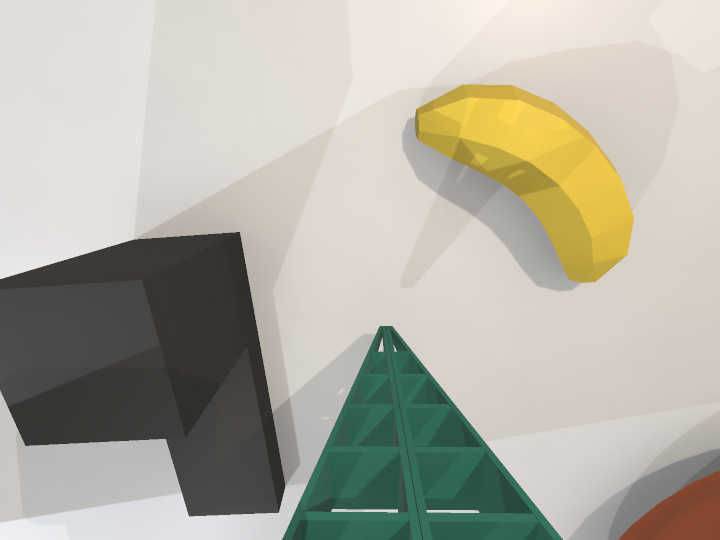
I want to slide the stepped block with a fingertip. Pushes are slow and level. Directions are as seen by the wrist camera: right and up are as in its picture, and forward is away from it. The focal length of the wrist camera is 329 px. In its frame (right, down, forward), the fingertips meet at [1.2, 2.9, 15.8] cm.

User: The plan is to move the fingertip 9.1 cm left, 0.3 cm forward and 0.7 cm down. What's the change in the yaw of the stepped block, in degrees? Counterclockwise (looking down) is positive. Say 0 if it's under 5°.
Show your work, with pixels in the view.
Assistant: The push goes from [385, 330] to [200, 343].
In the view, it goes mostly left.
The center of mass is at [180, 360]. Projected to the push's height, it's at [195, 344].
The push's line passes through the center of mass.
Pushing left, through the center of mass, slides it with almost no turn.
Answer: 0
